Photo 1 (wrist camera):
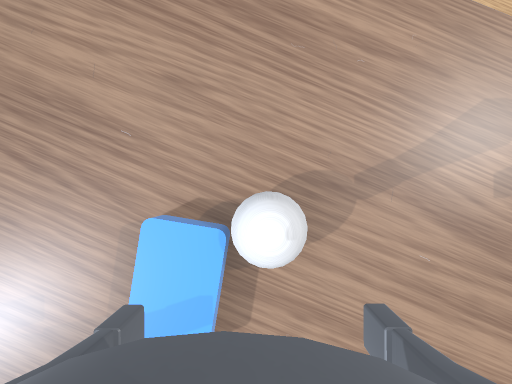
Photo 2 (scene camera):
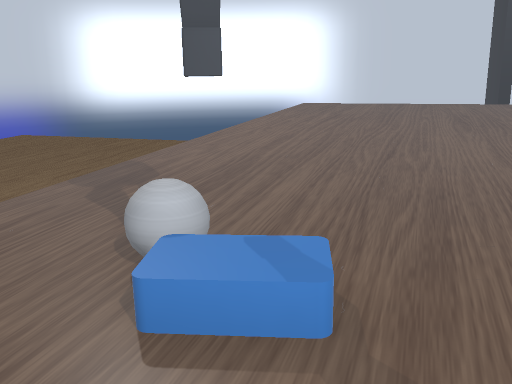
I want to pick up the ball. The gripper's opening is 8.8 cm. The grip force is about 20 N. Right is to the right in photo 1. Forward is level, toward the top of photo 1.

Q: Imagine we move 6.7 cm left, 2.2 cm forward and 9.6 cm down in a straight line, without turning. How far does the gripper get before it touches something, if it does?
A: About 7.8 cm
